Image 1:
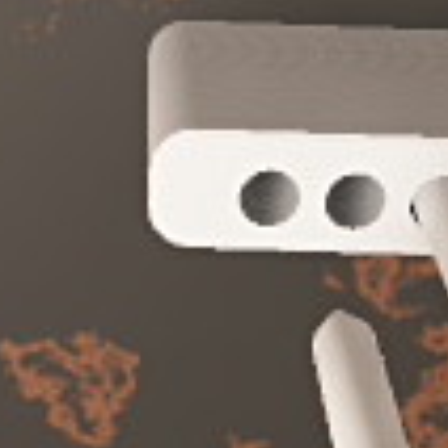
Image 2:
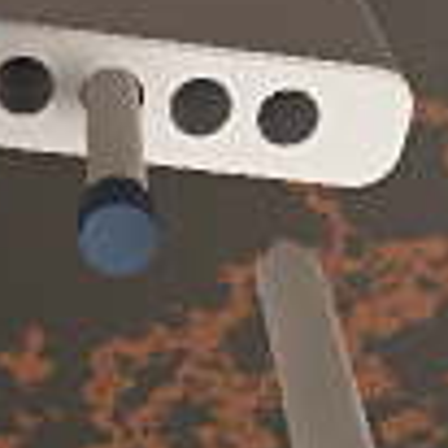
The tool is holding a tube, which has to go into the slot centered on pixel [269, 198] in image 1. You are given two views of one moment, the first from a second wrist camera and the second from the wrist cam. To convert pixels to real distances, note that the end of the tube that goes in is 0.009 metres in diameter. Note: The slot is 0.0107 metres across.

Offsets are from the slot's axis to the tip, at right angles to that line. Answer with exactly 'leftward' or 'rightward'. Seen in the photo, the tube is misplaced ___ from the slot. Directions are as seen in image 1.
rightward
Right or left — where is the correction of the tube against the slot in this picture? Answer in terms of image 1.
Left
